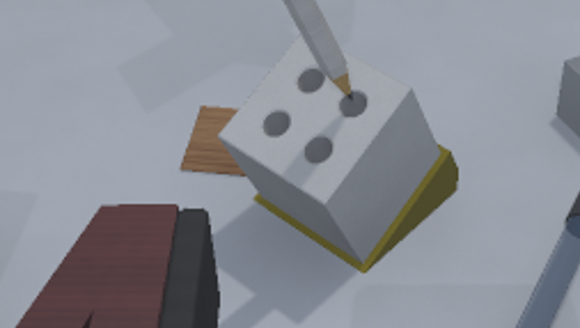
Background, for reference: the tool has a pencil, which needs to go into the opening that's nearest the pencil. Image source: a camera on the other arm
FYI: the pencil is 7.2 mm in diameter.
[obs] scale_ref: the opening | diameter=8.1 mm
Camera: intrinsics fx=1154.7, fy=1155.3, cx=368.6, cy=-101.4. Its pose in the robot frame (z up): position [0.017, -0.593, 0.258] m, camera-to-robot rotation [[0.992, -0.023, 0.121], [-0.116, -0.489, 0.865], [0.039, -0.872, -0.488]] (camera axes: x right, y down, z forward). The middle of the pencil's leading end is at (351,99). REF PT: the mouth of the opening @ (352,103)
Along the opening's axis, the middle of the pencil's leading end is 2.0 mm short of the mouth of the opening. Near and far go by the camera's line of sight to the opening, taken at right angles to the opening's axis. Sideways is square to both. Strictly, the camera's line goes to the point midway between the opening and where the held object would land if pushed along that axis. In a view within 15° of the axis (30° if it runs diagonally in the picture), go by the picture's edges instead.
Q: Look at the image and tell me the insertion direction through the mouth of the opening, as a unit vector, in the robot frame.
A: [0.32, 0.31, -0.90]

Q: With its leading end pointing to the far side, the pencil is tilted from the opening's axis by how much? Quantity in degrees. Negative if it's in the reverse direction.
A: -1

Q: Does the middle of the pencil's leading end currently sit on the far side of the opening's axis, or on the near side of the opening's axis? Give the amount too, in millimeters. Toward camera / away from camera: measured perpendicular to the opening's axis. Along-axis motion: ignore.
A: Far side, 0.2 mm

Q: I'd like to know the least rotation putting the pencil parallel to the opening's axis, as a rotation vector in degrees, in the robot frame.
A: [1, 0, 0]

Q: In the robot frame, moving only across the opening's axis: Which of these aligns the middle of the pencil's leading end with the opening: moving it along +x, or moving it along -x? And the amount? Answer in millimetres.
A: -x, 0.3 mm

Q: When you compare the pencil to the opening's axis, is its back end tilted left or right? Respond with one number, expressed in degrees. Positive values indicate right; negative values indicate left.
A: 0

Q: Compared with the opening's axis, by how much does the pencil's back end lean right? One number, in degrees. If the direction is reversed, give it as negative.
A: 0

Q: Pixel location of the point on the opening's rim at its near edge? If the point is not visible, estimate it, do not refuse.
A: (358,114)

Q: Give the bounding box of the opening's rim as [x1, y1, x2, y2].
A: [338, 90, 366, 116]

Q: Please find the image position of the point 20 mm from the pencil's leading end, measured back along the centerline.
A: (331,61)

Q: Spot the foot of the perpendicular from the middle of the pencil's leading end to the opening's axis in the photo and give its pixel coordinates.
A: (350,100)

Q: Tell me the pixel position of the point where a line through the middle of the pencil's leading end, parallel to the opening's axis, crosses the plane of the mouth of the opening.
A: (353,102)
